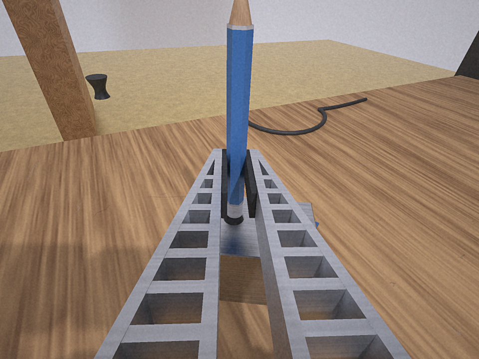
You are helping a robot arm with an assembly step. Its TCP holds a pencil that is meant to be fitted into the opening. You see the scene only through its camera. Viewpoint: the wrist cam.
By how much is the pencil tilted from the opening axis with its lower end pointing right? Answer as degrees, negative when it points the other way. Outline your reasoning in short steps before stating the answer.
Lower end at x=234, y=213
50 mm back along its center line: x=236, y=134
If it were straight, that would be at x=237, y=134
The difference has a component of 0.8 px left
At about 2.23 px/mm, that's 0.8 / 2.23 = 0.4 mm
Its rear end leans asin(0.4 / 50) = 0° that way
Answer: 0

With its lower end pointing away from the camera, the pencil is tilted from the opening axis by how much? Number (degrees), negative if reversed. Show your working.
If it were straight, the pencil would be seen about 44° from end-on
It's seen about 44° from end-on
Its rear end leans 44 - 44 = 0°
Answer: 0
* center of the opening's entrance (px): x=233, y=217
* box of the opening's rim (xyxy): [224, 210, 243, 224]
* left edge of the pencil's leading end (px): x=228, y=213
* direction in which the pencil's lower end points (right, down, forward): [-0.03, 0.79, 0.61]
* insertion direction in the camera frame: [-0.04, 0.79, 0.61]
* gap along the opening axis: 2.8 mm
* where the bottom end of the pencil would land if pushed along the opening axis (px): x=234, y=216
